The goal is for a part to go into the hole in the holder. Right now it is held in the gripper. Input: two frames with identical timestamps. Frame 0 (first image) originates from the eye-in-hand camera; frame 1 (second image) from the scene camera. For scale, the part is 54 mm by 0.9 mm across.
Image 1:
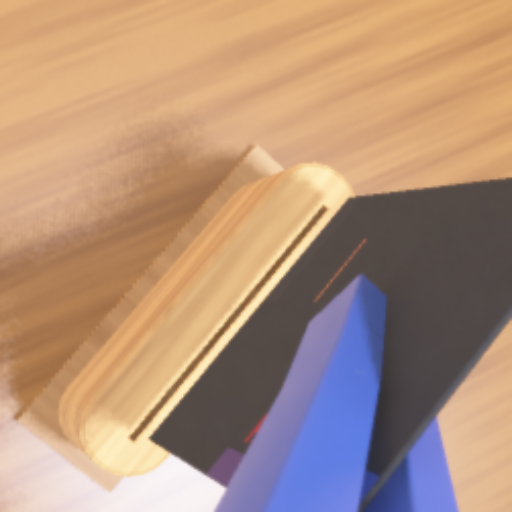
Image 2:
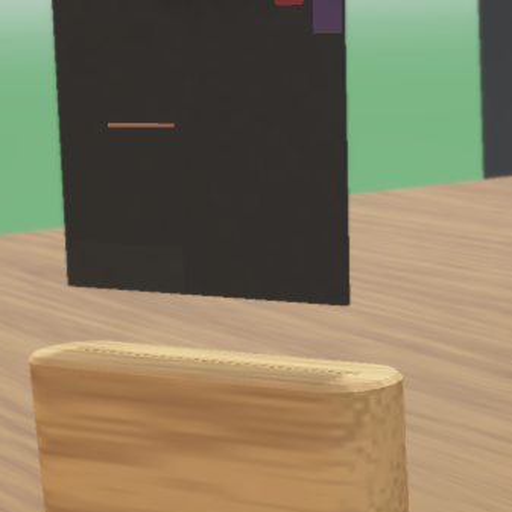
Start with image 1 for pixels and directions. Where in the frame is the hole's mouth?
(231, 319)

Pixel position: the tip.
(252, 316)

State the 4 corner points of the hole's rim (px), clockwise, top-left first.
(320, 208), (325, 213), (138, 437), (133, 432)

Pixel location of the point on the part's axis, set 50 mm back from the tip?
(360, 332)

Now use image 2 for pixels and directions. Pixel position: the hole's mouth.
(211, 359)

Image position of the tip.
(202, 295)

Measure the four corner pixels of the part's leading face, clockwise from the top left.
(74, 286), (78, 286), (342, 305), (338, 305)

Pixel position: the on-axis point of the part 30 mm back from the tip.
(194, 92)

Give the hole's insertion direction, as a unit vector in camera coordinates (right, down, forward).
[0.04, 0.95, 0.31]

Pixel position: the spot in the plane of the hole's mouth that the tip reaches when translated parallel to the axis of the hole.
(206, 358)

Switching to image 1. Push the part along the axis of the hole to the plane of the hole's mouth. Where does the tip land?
(239, 315)

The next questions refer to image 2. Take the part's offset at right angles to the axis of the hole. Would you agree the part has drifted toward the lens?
No

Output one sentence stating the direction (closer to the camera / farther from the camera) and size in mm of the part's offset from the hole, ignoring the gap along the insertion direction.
The part is 1.3 mm farther from the camera.

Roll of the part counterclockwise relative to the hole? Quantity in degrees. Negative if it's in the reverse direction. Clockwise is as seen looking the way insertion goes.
0

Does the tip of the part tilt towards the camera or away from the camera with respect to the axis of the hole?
Towards

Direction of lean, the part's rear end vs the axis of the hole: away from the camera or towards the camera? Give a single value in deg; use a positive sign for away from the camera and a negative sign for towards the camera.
3
